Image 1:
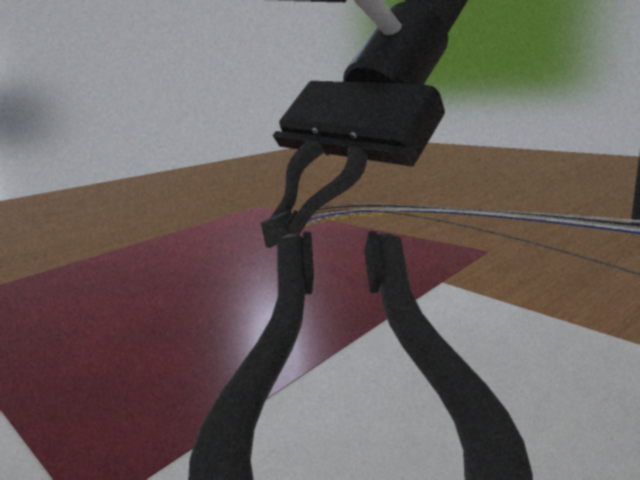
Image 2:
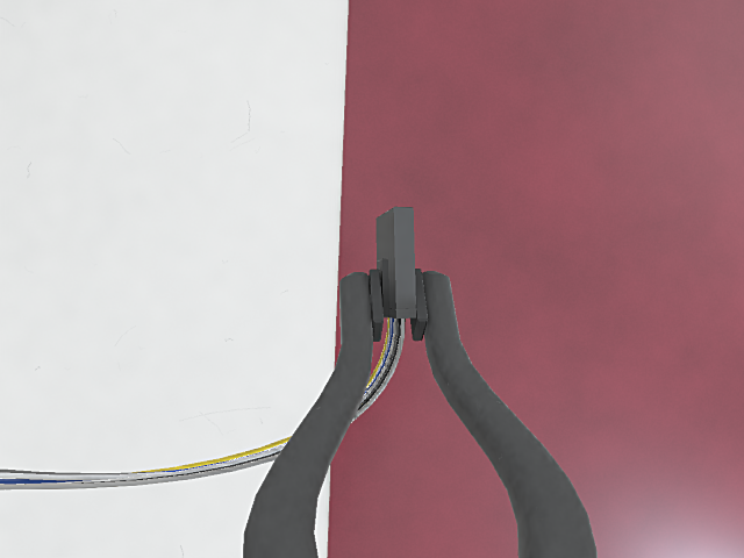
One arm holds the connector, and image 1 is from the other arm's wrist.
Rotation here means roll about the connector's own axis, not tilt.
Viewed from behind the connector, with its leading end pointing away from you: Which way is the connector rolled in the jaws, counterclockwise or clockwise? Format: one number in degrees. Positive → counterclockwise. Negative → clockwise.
-8
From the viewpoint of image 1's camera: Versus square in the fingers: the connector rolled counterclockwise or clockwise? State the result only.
Counterclockwise
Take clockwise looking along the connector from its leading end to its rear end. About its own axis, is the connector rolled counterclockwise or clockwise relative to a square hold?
Counterclockwise
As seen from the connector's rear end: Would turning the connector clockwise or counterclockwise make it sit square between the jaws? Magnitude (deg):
8° counterclockwise
